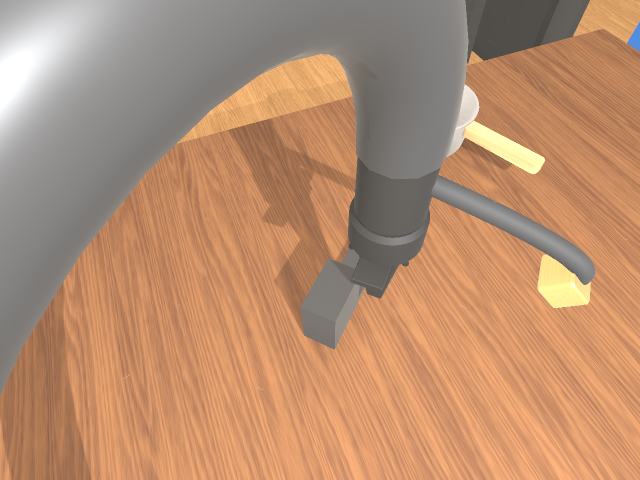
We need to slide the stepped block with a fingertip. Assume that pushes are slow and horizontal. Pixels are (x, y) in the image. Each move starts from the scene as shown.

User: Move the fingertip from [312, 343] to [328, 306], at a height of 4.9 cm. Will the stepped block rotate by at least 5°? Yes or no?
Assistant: No

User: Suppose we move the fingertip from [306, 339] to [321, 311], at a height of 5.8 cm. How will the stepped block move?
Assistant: It slides along with almost no turn.

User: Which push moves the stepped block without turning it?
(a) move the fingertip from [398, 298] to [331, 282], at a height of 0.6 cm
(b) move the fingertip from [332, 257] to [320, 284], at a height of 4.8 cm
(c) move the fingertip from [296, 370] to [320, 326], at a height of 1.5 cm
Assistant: (c)

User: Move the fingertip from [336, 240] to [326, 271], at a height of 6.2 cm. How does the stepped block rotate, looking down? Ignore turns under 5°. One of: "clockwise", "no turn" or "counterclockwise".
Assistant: counterclockwise
